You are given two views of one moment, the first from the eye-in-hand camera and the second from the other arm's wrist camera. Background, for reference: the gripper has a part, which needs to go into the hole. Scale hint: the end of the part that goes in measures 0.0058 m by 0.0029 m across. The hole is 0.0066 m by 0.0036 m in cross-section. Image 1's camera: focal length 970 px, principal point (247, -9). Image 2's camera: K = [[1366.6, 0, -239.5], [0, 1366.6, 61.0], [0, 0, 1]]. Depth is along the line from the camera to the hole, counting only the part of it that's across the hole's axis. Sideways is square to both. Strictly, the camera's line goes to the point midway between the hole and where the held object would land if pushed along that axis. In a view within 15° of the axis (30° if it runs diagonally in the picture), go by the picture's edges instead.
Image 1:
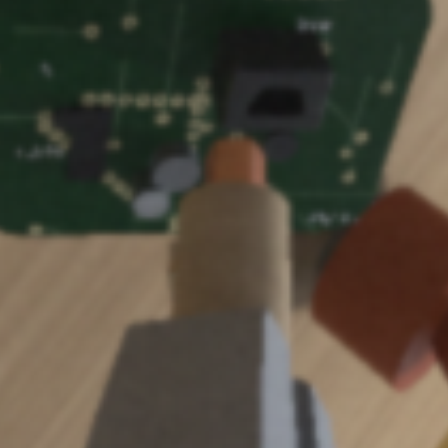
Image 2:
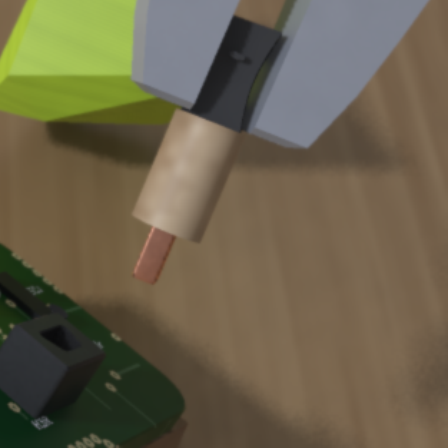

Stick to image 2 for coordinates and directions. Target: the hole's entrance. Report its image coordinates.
(62, 338)
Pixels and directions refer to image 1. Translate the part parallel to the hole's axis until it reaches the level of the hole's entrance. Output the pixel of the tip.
(217, 82)
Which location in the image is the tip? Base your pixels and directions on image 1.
(234, 147)
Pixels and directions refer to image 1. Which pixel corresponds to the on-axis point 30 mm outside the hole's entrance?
(355, 331)
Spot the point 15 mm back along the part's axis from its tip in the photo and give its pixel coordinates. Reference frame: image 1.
(231, 290)
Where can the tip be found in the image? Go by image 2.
(144, 279)
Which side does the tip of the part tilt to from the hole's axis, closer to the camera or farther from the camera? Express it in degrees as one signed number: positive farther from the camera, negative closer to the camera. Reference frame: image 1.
-8
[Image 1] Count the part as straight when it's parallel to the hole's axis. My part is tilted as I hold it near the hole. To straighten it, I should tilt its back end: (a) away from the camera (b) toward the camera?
b
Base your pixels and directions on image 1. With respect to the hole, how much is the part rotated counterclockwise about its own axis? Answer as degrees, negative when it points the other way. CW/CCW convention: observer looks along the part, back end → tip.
+14
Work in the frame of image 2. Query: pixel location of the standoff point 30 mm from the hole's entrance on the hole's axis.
(192, 138)
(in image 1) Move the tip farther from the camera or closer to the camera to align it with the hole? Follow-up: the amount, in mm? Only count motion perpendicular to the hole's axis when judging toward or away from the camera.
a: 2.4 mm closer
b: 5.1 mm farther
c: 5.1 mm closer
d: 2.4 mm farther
b
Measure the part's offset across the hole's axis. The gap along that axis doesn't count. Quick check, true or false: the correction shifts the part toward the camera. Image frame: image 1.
False
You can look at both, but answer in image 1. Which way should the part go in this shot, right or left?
It should go right.
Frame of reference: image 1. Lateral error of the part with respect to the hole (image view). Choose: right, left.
Left
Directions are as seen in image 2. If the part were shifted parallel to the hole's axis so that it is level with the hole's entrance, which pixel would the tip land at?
(102, 342)
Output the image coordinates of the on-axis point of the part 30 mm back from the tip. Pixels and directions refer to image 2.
(239, 54)
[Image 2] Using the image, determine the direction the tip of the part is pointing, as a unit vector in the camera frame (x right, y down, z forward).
[-0.37, 0.93, 0.08]
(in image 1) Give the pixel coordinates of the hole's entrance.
(277, 102)
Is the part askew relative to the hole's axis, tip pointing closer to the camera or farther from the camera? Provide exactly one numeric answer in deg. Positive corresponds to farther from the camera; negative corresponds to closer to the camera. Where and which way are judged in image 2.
-12
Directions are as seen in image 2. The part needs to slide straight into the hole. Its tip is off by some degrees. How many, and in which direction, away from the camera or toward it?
12 degrees, toward the camera.
